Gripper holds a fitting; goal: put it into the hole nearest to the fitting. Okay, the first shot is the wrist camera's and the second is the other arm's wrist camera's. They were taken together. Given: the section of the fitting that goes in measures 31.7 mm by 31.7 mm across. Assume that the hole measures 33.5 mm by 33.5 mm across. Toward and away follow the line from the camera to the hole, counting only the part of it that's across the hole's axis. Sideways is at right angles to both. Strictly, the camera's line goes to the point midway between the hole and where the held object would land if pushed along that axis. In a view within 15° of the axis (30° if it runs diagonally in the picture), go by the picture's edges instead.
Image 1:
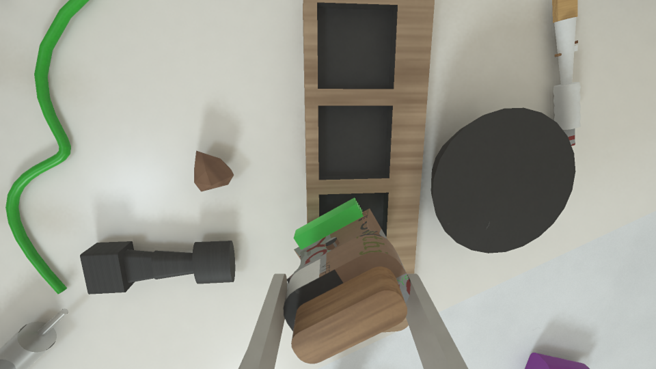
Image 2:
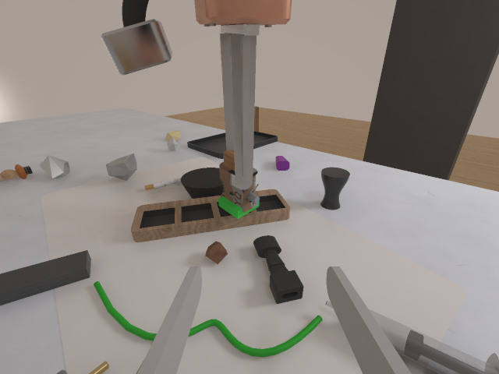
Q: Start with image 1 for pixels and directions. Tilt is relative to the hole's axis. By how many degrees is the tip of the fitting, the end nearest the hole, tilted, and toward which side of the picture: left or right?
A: 5° to the right
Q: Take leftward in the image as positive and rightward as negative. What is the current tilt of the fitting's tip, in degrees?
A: -5°
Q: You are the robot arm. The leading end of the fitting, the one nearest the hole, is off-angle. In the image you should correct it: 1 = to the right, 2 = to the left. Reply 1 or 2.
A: 2
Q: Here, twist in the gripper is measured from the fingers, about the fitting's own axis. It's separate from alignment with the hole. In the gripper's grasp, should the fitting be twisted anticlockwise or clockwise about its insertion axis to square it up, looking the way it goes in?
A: Clockwise
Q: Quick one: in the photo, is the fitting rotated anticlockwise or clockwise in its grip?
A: It's rotated anticlockwise in its grip.
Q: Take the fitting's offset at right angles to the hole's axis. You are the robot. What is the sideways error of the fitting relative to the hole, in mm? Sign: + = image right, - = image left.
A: -7.7 mm
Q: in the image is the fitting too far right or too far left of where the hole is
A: too far left
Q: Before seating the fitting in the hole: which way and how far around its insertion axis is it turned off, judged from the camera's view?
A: counterclockwise 30°
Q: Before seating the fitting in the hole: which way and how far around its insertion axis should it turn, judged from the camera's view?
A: clockwise 30°
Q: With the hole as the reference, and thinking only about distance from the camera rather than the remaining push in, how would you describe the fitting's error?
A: Further from the camera than the target
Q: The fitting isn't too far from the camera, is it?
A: Yes, it is.
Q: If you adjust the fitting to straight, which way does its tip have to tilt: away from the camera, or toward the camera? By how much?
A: Toward the camera, 2 degrees
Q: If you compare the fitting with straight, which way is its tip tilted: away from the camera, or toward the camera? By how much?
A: Away from the camera, 2 degrees
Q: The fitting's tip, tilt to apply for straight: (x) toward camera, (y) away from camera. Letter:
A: x
